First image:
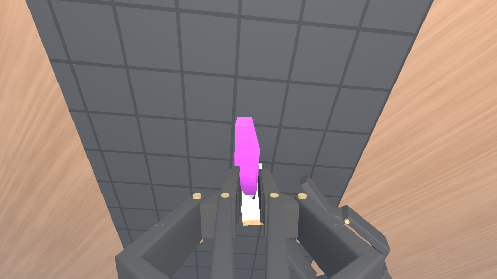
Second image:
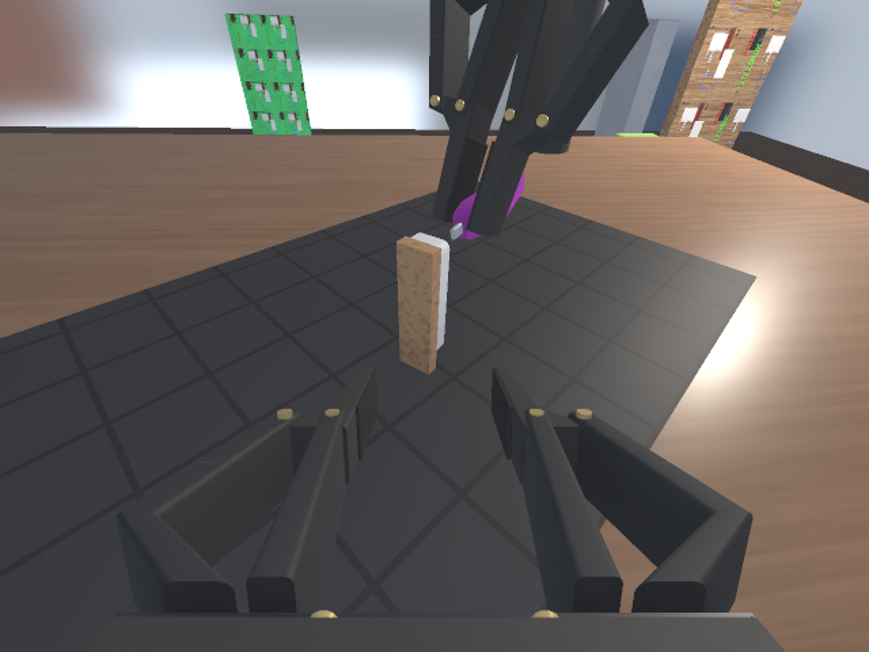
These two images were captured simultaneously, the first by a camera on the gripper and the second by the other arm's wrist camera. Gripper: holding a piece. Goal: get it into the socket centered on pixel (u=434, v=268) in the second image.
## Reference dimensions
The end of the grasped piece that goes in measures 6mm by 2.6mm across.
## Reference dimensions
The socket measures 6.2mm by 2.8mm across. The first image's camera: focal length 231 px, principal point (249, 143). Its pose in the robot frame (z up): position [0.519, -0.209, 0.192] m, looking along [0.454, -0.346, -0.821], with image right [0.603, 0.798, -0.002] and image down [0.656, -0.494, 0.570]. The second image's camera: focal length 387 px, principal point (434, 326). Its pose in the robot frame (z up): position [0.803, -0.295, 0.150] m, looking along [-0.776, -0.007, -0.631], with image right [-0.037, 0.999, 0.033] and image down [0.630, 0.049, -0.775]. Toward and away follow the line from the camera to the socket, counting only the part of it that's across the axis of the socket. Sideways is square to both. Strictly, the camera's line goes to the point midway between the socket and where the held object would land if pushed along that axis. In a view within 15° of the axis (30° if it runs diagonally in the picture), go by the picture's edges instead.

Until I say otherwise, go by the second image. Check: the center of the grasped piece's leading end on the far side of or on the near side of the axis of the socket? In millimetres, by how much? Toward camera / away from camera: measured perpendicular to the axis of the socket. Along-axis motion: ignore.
Near side, 8.5 mm

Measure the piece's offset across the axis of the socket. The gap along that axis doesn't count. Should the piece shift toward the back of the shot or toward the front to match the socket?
Toward the back

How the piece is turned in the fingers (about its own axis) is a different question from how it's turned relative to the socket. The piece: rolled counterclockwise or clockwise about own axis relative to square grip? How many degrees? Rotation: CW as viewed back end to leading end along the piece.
Hard to tell from this view: probably between 33° clockwise and 2° counterclockwise. I'd look again from closer, or from another side.

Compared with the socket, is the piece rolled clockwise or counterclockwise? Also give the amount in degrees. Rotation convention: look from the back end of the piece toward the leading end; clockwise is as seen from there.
Can't tell exactly from this view: somewhere between 16° clockwise and 19° counterclockwise. I'd look again from closer, or from another side.

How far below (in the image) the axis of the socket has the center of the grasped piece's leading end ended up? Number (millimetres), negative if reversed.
-8.0

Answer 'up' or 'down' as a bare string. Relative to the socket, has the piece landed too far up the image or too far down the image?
up

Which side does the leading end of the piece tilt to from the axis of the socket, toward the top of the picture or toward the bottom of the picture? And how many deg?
Down, 3°
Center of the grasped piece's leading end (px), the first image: (252, 194)
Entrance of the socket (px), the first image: (253, 197)
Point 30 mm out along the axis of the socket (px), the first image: (250, 171)
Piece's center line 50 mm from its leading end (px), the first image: (246, 147)
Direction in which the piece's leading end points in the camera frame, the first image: [0.08, 0.76, 0.65]
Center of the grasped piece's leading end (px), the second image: (452, 234)
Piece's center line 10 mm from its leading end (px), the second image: (463, 225)
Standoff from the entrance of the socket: 15.4 mm
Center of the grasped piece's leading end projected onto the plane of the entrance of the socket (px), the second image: (435, 246)
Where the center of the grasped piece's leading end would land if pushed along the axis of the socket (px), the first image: (254, 207)
